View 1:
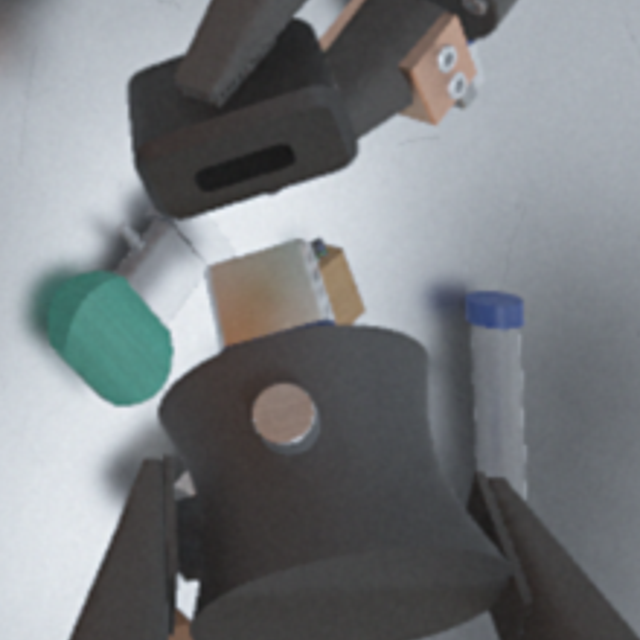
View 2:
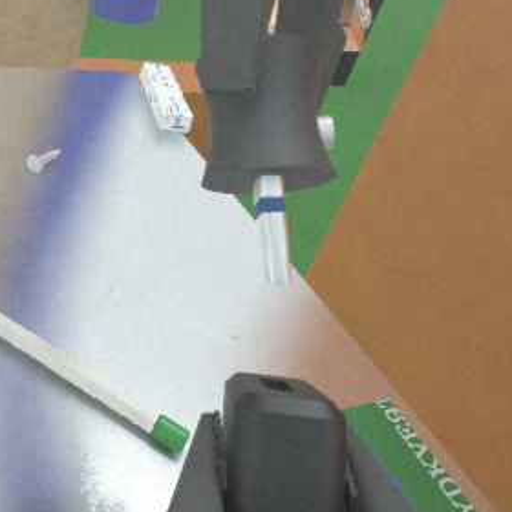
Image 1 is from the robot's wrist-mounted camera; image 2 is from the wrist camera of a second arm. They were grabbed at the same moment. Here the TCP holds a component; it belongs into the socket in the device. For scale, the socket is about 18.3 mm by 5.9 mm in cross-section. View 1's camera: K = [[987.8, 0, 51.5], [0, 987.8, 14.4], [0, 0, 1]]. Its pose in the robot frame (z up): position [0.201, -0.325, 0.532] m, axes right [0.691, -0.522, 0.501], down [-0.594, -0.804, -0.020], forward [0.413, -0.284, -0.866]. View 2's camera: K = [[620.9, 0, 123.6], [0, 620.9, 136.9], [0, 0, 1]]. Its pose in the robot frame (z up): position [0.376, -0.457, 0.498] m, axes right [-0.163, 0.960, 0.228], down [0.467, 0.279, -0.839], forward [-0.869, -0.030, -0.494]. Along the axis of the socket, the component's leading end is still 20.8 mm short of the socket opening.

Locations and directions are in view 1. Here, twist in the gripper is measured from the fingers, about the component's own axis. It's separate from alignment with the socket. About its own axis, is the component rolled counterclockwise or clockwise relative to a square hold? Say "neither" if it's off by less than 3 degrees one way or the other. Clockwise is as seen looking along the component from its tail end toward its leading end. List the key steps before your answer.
Across its leading end, its midline runs from (207, 275) to (307, 245)
Square in the fingers, that would run from (205, 263) to (308, 257)
So it's rolled about 22° counterclockwise
=> counterclockwise
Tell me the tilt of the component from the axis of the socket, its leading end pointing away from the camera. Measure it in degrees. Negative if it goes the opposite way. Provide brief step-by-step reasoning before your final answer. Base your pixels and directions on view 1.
If it were straight, the component would be seen about 47° from end-on
It's seen about 54° from end-on
Its tail end leans 54 - 47 = 7° farther from the camera, so its leading end points closer to the camera
=> -7
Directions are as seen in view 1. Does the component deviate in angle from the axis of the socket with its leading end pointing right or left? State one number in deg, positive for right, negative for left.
-2
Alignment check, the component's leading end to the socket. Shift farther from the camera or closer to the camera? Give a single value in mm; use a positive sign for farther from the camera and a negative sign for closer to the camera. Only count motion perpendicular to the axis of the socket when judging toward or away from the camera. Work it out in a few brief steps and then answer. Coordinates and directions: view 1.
View 1: leading end at (256, 260), socket at (244, 168)
View 2: leading end at (275, 284), socket at (276, 384)
Let g be the gap along the axis, d the offset away from view 1's camera, and s the offset to the right in view 1
s ≈ -1.4 mm
In view 1 it looks 14.7 mm out along the axis: 0.67 g + 0.75 d = 14.7
In view 2 it looks 20.8 mm out along the axis: 0.99 g - 0.11 s = 20.8
Solving: g = 20.9 mm, d = 1.0 mm
=> -1.0
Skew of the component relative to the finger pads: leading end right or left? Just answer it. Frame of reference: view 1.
left
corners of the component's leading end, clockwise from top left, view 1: (202, 266), (304, 236), (311, 254), (211, 283)
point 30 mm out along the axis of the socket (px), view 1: (275, 298)
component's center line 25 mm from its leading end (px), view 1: (294, 404)
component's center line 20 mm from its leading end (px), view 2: (268, 195)
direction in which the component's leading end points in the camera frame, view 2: [0.03, 0.97, -0.24]
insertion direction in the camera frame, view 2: [-0.10, 0.97, -0.23]
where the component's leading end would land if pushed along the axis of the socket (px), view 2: (270, 382)
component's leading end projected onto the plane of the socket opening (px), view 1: (237, 174)
